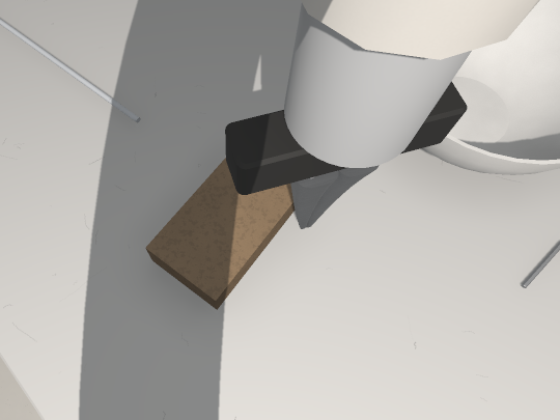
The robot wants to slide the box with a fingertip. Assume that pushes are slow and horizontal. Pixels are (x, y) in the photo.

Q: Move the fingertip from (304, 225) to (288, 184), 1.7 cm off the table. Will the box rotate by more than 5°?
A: Yes.
